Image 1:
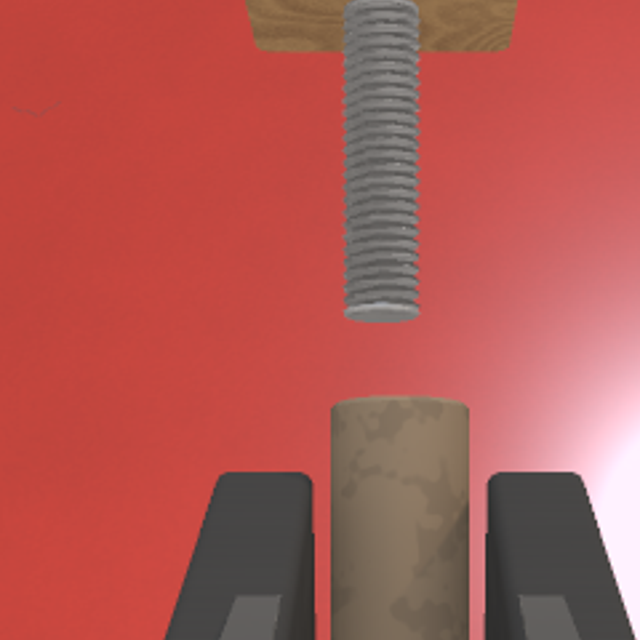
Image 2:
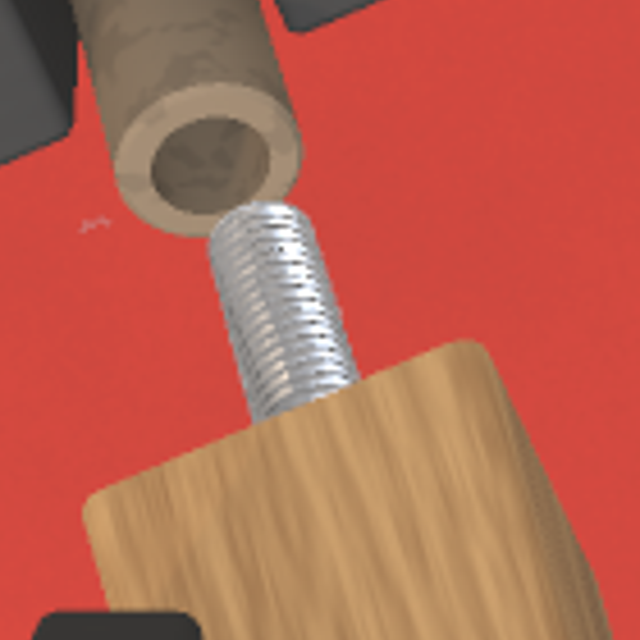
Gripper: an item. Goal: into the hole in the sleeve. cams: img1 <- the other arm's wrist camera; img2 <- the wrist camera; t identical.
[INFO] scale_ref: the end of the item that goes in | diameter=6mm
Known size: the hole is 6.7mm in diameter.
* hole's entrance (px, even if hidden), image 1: (399, 404)
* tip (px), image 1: (381, 316)
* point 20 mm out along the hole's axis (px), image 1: (399, 142)
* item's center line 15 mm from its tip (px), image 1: (381, 121)
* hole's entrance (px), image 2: (211, 166)
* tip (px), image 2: (260, 241)
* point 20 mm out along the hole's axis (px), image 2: (280, 412)
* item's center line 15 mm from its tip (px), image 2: (315, 431)
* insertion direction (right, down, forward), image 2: [-0.23, -0.75, 0.61]
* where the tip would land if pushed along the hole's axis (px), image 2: (237, 161)
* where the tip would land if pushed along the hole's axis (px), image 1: (381, 405)

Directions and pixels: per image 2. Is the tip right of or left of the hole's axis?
right

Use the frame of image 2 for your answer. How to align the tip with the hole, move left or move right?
left
